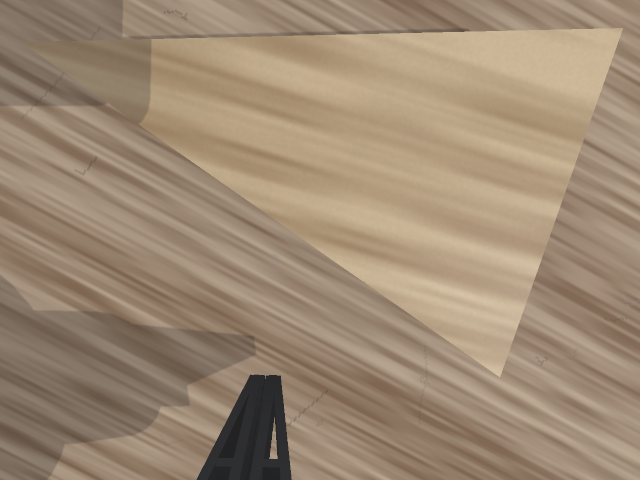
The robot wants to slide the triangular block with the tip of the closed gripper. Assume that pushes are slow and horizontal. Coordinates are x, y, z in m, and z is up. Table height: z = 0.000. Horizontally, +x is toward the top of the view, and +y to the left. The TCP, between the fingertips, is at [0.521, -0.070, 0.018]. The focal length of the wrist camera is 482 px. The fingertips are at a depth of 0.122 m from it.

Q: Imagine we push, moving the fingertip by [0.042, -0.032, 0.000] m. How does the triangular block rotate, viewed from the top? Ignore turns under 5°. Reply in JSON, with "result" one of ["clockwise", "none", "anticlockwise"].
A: {"result": "anticlockwise"}
